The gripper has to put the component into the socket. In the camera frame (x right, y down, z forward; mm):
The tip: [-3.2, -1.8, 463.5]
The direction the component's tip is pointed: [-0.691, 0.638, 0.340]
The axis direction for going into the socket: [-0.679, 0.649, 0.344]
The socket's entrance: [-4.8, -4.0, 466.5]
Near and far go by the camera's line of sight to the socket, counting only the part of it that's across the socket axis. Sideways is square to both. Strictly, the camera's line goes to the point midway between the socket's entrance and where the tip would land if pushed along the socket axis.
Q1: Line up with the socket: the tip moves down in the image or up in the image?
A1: up
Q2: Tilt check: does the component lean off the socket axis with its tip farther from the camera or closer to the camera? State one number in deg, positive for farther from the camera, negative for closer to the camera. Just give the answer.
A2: 0
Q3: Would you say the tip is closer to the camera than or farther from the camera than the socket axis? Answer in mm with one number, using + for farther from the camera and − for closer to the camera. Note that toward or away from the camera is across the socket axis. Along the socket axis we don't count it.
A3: -3.0
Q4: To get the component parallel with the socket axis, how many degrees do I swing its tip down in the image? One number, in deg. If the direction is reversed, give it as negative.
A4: 1
